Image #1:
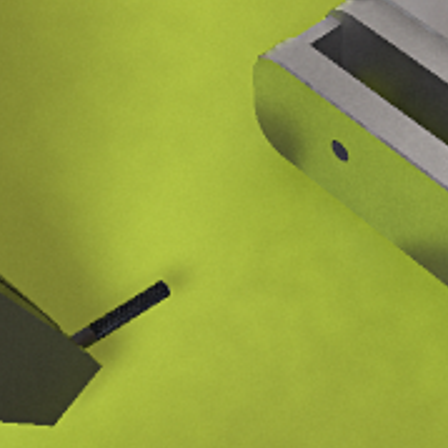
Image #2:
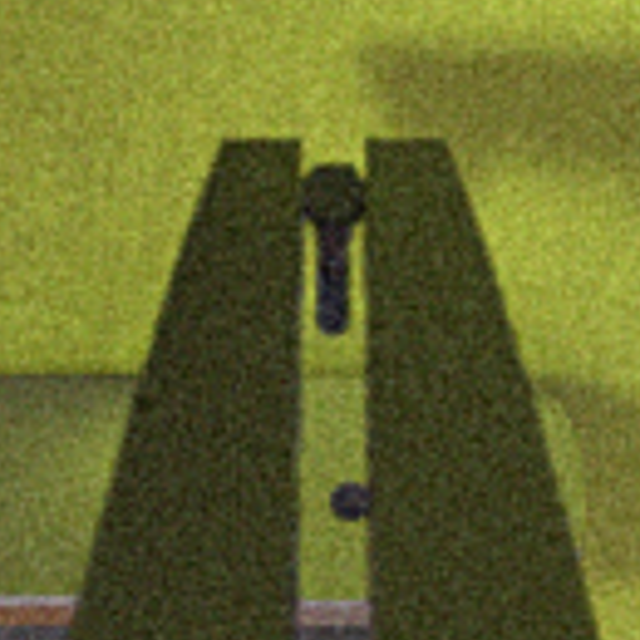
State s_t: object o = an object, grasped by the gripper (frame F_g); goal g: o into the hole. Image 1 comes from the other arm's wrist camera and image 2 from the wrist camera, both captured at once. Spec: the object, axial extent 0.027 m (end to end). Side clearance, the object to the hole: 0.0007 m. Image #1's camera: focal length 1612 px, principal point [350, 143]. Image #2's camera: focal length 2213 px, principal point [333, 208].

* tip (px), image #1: [164, 288]
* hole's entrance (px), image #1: [339, 151]
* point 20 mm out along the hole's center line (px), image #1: [252, 212]
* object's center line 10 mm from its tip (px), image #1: [115, 319]
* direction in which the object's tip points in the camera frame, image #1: [0.70, -0.43, 0.56]
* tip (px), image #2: [333, 320]
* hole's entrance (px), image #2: [351, 501]
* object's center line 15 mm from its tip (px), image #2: [333, 253]
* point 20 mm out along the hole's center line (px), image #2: [356, 420]
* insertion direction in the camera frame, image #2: [-0.02, 0.48, 0.88]
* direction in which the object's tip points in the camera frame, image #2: [0.00, 0.38, 0.93]
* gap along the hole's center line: 41 mm
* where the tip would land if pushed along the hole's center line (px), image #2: [327, 501]
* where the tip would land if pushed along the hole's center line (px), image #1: [349, 158]

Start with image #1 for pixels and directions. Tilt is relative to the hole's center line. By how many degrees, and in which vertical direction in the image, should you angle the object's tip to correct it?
3° up

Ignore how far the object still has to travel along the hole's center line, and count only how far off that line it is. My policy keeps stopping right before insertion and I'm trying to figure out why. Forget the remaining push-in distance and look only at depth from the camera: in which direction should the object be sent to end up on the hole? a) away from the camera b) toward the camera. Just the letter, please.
a

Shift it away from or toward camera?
Away

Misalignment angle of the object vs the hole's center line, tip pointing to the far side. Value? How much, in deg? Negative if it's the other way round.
6
